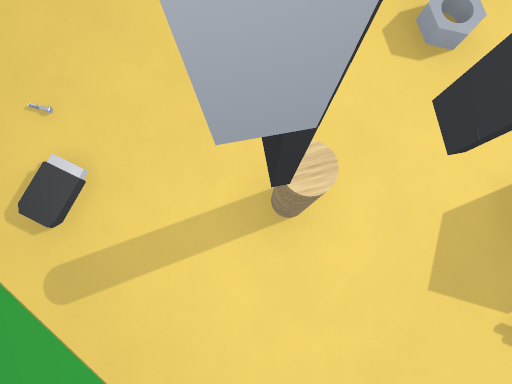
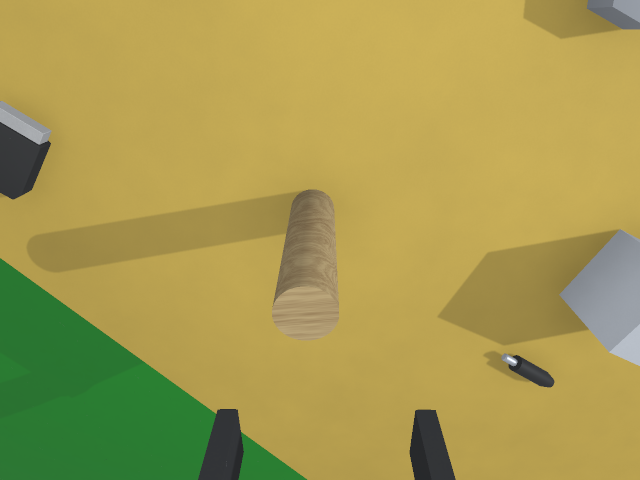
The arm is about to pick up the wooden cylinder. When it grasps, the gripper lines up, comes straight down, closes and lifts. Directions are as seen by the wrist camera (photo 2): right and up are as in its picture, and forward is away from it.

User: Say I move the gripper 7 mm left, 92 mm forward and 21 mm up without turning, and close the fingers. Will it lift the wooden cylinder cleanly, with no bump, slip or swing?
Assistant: No
